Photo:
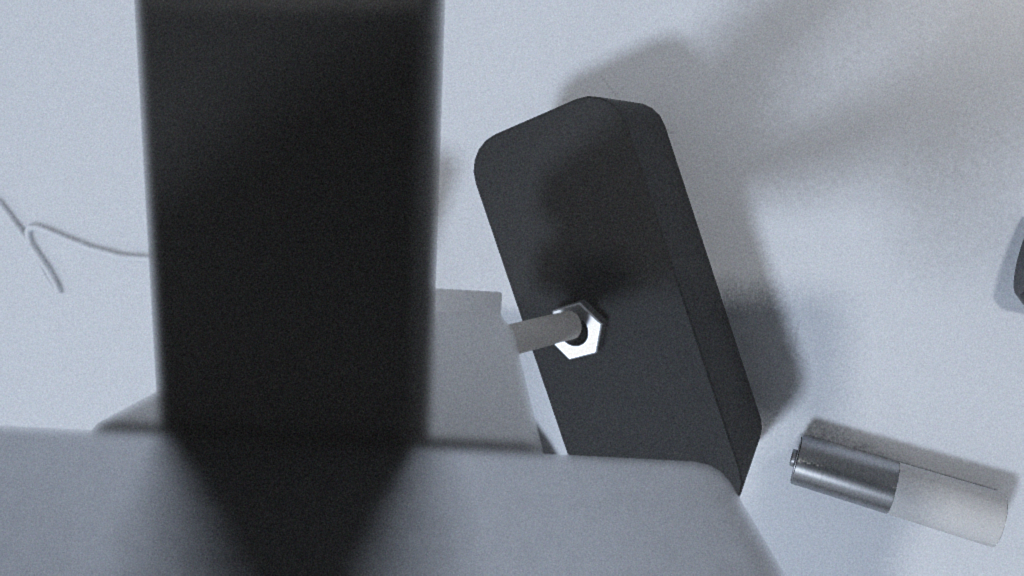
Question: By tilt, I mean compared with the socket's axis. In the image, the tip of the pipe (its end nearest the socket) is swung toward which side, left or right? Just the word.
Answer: right
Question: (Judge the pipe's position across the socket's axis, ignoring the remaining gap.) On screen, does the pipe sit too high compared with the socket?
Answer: Yes
